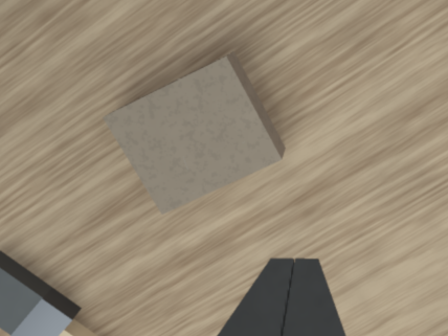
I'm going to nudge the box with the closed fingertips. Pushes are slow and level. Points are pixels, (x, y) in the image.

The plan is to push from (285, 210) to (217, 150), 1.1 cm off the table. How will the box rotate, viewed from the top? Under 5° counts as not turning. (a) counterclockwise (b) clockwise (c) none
c
